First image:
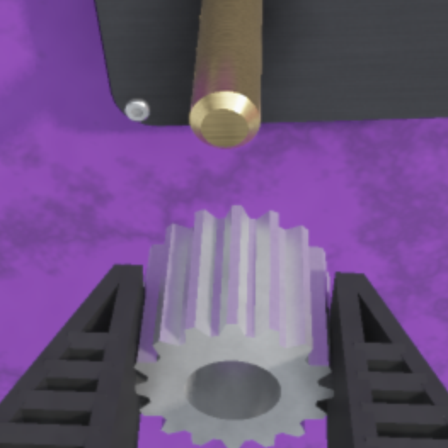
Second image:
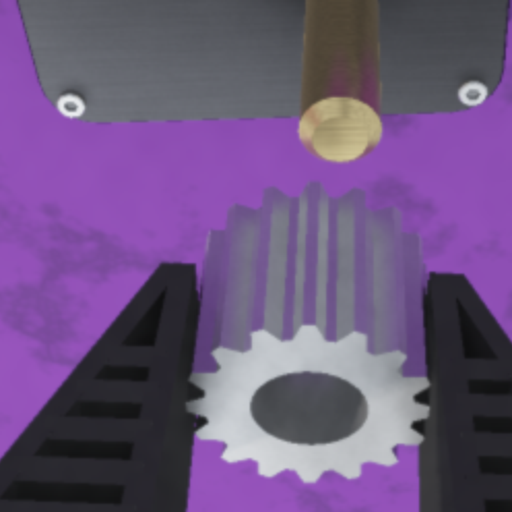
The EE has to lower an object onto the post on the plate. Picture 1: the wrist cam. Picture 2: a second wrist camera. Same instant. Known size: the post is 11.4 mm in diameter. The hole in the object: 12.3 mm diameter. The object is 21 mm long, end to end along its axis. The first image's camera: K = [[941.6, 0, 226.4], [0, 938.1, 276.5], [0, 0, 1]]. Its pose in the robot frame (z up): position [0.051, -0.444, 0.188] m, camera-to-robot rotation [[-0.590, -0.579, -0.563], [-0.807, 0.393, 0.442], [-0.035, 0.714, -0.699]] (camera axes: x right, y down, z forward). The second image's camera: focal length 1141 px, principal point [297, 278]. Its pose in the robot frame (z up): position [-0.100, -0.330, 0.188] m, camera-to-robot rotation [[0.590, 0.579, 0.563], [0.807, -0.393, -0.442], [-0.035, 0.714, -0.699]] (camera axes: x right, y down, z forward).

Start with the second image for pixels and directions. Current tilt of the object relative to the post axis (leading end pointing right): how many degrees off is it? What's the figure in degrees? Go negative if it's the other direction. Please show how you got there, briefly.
Leading end at [314, 266]
20 mm back along its center line: [309, 402]
If it were straight, that would be at [309, 402]
The difference has a component of 0.0 px left
At about 9.64 px/mm, that's 0.0 / 9.64 = 0.0 mm
Its tail end leans asin(0.0 / 20) = 0° that way
So: 0
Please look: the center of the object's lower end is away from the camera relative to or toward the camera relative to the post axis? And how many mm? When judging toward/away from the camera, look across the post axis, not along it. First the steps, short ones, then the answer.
The second image: leading end at [314, 266], post at [339, 139]
The first image: leading end at [237, 274], post at [224, 128]
Let g be the gap along the axis, d the offset away from the second image's camera, and s the offset to the right in the second image
s ≈ -2.8 mm
In the second image it looks 14.5 mm out along the axis: 0.63 g + 0.78 d + 0.01 s = 14.5
In the first image it looks 20.3 mm out along the axis: 0.6 g - 0.8 d + 0.04 s = 20.3
Solving: g = 28.3 mm, d = -4.3 mm
So: Toward, 4.3 mm
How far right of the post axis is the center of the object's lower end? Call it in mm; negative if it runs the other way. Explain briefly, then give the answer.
Leading end at [314, 266], post at [339, 139]
Gap along the axis ≈ 28.6 mm
Pushed straight on, it lands at [319, 114]
Its miss has a component of 21.1 px left
Scale that way ≈ 7.42 px/mm
Offset = 21.1 / 7.42 = 2.8 mm
So: -2.8
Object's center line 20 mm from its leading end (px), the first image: [232, 385]
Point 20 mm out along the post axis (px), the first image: [219, 211]
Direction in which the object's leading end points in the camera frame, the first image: [0.03, -0.71, 0.70]
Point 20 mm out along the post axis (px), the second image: [338, 241]
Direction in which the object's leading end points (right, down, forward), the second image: [0.03, -0.71, 0.70]
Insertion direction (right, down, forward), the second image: [0.03, -0.71, 0.70]
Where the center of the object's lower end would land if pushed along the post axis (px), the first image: [242, 149]
